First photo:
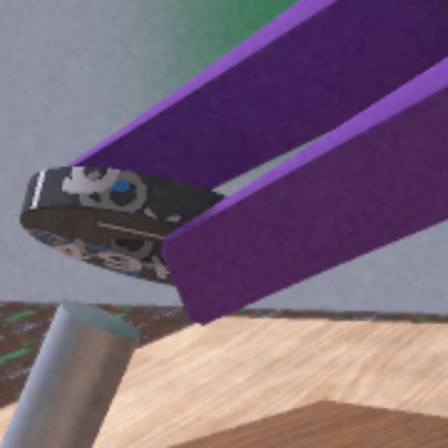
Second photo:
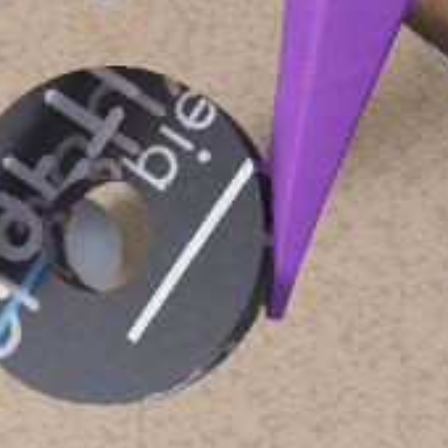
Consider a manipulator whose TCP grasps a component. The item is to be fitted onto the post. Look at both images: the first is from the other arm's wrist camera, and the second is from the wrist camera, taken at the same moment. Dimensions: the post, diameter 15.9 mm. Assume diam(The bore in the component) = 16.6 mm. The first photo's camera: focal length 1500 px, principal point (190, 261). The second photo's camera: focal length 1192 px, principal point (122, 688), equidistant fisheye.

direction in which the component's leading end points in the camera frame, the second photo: [0.42, -0.25, 0.87]
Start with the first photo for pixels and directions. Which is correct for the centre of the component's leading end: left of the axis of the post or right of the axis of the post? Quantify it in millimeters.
right, 3.8 mm
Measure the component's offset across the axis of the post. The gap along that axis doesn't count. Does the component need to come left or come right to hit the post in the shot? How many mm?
Left, 3.8 mm
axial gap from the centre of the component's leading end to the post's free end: 16.0 mm
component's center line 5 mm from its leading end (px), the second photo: (102, 234)
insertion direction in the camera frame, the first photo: [-0.40, 0.90, 0.16]
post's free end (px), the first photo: (101, 319)
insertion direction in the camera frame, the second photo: [0.00, -0.32, 0.95]
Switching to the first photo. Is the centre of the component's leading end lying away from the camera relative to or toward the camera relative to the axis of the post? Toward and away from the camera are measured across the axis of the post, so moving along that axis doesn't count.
toward
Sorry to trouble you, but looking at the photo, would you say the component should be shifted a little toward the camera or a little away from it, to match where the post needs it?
away
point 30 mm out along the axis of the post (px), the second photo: (60, 233)
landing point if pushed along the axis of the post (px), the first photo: (117, 334)
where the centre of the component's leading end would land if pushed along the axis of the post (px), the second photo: (118, 243)
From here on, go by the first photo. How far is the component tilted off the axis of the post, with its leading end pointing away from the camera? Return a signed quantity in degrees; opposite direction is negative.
-23
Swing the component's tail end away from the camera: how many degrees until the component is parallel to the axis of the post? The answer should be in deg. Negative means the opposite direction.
-23
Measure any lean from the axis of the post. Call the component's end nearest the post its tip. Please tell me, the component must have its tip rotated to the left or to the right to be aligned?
To the left.
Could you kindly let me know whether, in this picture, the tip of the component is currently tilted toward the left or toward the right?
The tip is tilted toward the right.
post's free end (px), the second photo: (70, 244)
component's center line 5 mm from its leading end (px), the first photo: (159, 226)
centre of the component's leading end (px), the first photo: (152, 253)
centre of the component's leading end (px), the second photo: (117, 237)
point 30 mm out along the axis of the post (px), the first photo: (166, 168)
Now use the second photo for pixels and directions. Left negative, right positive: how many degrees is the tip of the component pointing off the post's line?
25°
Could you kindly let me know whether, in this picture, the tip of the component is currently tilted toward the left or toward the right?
The tip is tilted toward the right.
